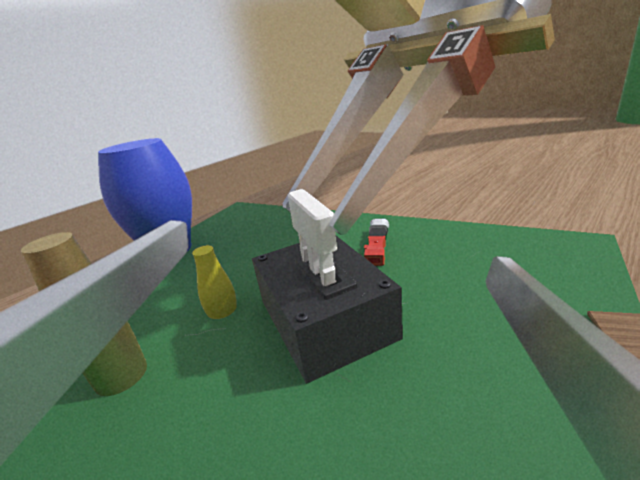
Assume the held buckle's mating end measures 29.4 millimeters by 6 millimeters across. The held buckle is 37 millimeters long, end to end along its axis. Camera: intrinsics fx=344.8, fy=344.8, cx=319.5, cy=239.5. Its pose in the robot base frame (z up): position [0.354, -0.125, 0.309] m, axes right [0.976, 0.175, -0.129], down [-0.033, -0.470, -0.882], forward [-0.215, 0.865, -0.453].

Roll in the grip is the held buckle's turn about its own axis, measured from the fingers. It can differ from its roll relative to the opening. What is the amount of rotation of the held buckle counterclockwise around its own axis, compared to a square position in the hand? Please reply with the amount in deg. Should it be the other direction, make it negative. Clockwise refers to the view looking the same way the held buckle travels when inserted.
-13
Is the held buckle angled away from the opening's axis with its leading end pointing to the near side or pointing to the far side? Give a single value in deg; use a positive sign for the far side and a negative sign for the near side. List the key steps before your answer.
If it were straight, the held buckle would be seen about 58° from end-on
It's seen about 55° from end-on
Its tail end leans 58 - 55 = 3° to the near side, so its leading end points to the far side
Answer: 3
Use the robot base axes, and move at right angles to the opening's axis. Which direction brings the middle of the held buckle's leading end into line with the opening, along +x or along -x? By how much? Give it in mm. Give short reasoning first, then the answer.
Move right ≈ 2.5 mm, along [0.97, 0.25, 0.00]
Move to the far side ≈ 5.1 mm, along [-0.25, 0.97, 0.00]
x: 2.5 × 0.97 + 5.1 × -0.25 = 1.2 mm
Answer: 1.2 mm +x
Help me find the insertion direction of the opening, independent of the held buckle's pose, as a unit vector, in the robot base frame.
[0.00, 0.00, -1.00]
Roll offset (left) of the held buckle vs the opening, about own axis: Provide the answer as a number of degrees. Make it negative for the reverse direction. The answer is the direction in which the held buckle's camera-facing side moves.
0
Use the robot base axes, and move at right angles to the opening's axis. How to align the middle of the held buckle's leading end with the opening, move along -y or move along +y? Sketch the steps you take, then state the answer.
Move right ≈ 2.5 mm, along [0.97, 0.25, 0.00]
Move to the far side ≈ 5.1 mm, along [-0.25, 0.97, 0.00]
y: 2.5 × 0.25 + 5.1 × 0.97 = 5.6 mm
Answer: +y
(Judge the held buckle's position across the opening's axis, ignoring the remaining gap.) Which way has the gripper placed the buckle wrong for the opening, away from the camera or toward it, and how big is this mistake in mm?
Toward the camera, 5.1 mm.
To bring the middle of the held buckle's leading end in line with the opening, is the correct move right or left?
Right
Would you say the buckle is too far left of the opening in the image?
Yes
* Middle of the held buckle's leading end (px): [318, 270]
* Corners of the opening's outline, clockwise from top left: [304, 259], [317, 255], [343, 281], [329, 286]
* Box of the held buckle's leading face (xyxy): [302, 256, 335, 286]
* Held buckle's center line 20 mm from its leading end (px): [313, 235]
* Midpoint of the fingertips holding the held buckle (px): [310, 220]
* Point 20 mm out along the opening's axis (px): [317, 234]
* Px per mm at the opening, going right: 2.0
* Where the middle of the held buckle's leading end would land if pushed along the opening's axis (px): [318, 275]
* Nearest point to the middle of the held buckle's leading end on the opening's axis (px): [322, 264]
